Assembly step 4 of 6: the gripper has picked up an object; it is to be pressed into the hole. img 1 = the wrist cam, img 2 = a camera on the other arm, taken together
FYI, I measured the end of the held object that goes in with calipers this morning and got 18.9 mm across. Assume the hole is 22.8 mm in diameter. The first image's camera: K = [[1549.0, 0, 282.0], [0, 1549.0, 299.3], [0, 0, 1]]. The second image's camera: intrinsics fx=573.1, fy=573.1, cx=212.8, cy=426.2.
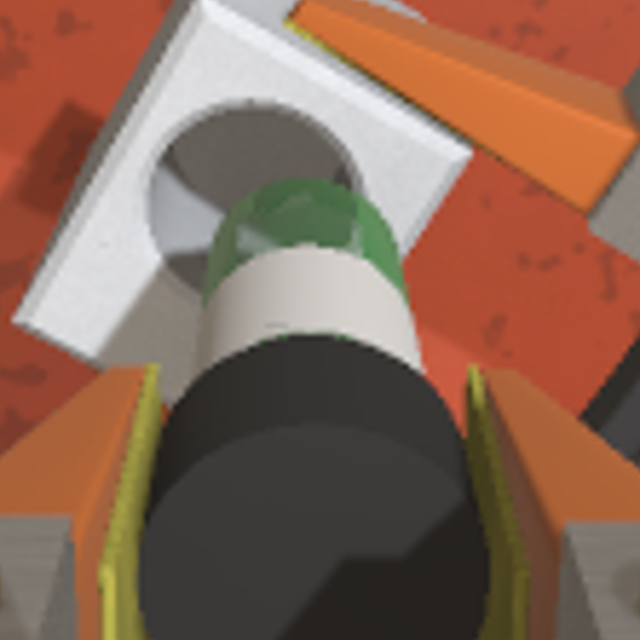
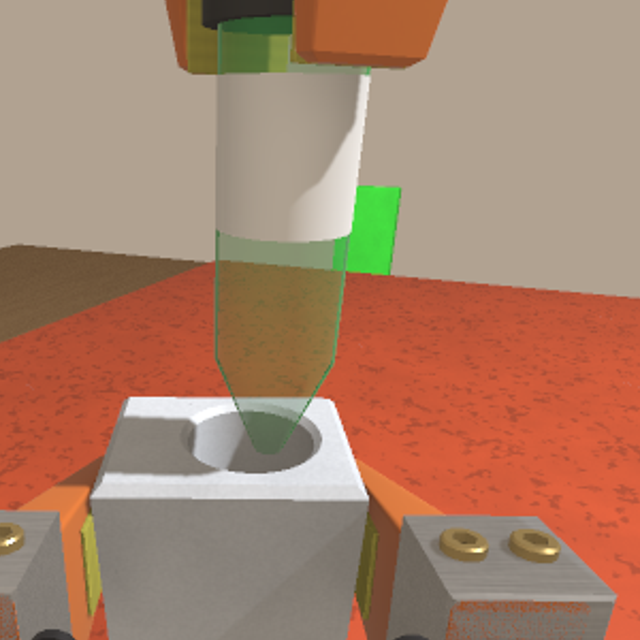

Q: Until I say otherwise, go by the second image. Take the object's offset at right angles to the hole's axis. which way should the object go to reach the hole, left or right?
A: left
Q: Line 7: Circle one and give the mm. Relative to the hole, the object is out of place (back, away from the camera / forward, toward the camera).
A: Forward, toward the camera, 4.6 mm
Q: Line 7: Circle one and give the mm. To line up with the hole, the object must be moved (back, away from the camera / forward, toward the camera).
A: Back, away from the camera, 4.6 mm
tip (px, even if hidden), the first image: (301, 214)
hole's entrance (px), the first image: (250, 213)
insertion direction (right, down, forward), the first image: [0.01, -0.37, 0.93]
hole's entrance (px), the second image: (250, 434)
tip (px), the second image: (267, 447)
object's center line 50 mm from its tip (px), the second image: (289, 118)
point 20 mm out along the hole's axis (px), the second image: (254, 327)
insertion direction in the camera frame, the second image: [0.00, 0.87, 0.49]
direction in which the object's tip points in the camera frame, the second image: [-0.01, 0.87, 0.49]
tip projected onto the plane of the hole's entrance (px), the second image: (267, 448)
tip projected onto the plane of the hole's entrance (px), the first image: (302, 214)
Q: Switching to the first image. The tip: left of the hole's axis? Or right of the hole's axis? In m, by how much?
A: right, 0.0055 m
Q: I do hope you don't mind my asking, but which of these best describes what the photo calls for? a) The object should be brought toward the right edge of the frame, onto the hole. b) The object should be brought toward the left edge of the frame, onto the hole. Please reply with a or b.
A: b
